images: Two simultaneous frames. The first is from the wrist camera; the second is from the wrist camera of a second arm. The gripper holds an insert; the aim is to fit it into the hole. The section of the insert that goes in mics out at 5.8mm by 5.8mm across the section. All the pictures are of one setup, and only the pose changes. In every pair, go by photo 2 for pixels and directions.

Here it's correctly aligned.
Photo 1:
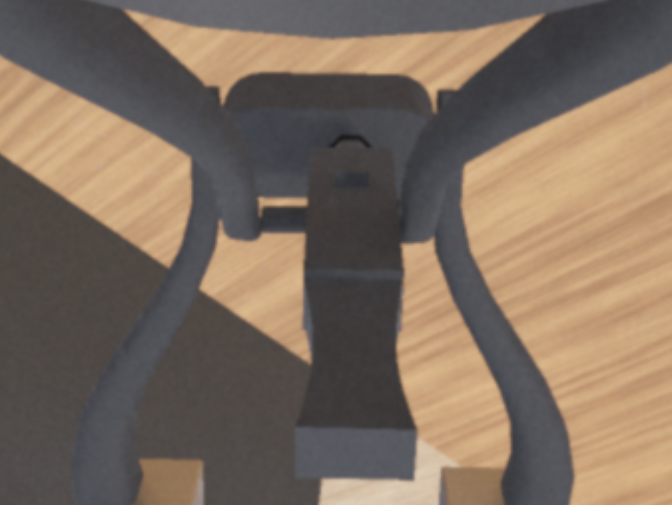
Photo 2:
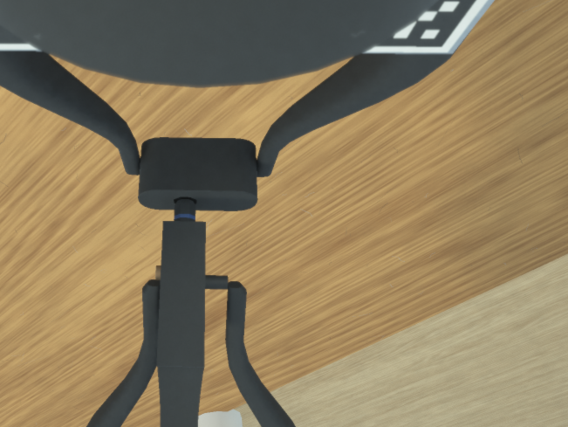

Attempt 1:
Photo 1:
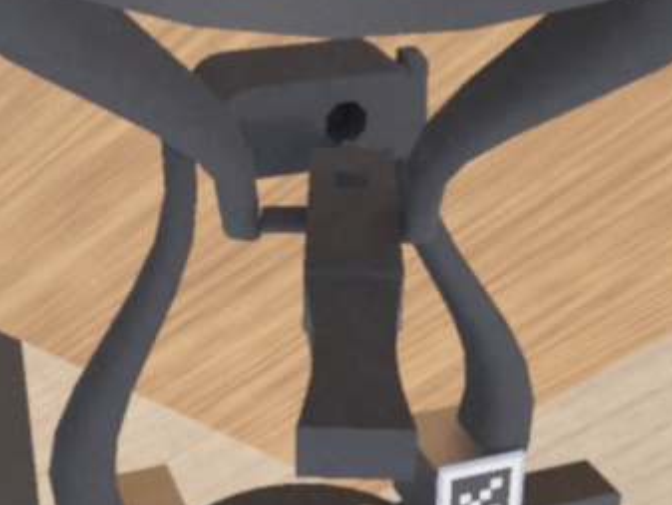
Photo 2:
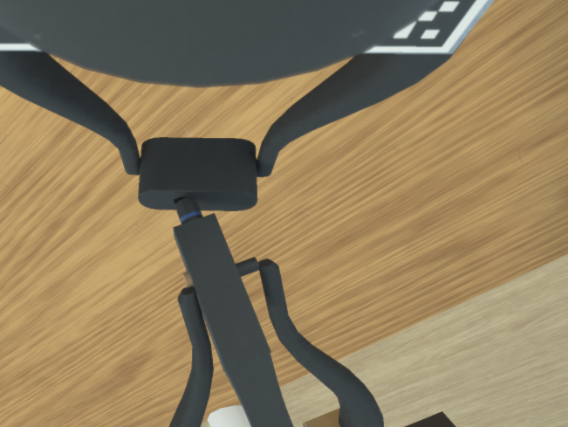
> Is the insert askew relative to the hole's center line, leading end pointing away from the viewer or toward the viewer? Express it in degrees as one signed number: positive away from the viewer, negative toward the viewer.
-1
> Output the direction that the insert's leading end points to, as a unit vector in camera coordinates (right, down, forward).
[-0.34, -0.87, 0.36]

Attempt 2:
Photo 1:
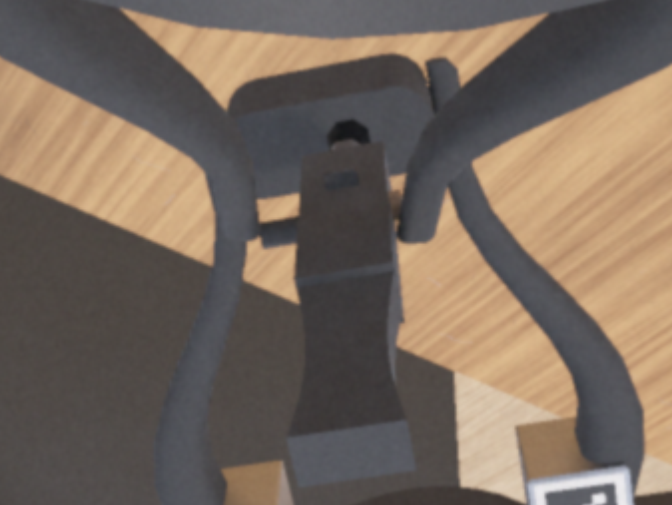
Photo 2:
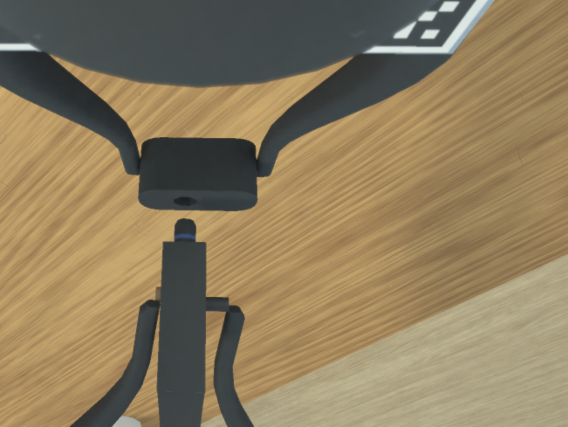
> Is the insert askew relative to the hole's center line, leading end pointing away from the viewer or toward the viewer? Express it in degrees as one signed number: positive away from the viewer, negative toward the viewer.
0
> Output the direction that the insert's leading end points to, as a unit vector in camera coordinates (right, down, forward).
[0.03, -0.92, 0.40]

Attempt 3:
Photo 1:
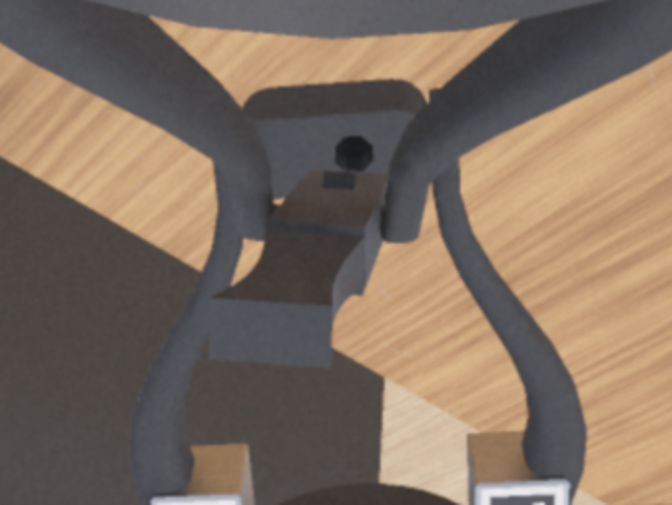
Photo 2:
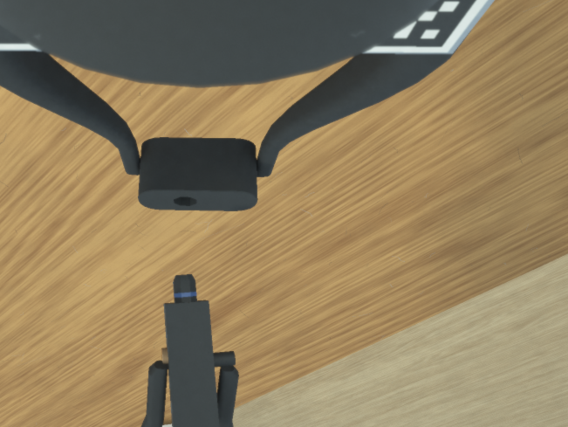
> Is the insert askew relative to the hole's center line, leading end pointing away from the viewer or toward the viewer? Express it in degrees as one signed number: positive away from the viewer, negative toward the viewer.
-14
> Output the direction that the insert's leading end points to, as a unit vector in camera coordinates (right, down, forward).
[-0.08, -0.98, 0.17]

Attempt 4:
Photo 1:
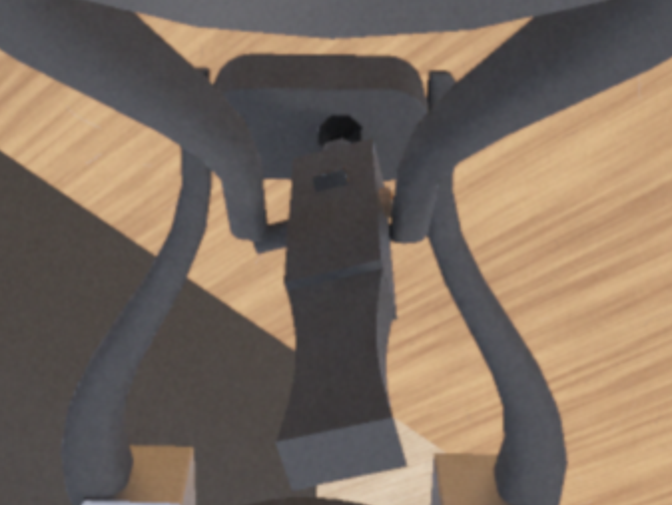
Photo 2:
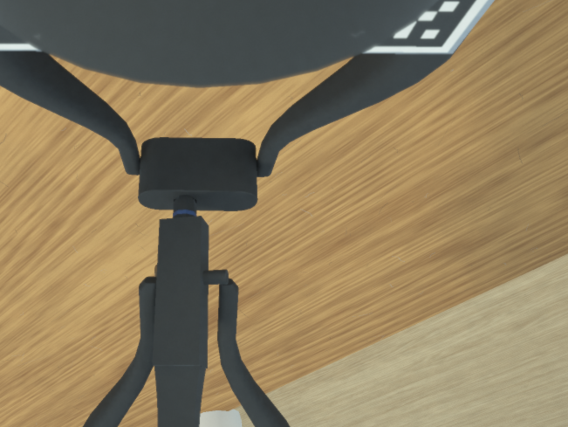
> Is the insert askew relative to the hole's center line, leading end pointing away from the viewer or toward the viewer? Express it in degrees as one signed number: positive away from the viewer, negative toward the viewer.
0
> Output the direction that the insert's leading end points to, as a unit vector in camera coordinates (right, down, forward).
[0.03, -0.92, 0.40]
